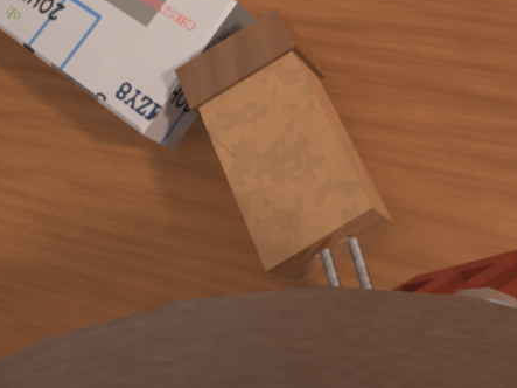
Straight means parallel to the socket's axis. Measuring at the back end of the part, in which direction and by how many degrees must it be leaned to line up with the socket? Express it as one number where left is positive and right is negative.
-8.7°
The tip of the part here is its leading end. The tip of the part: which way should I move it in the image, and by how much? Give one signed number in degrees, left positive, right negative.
8.7°
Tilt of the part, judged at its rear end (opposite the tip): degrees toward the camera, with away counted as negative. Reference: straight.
-2.6°
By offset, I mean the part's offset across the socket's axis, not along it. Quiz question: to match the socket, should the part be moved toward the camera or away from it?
Away from it
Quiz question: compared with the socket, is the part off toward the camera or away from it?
Toward it
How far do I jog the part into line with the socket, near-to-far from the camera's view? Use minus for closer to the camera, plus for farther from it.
+6.8 mm
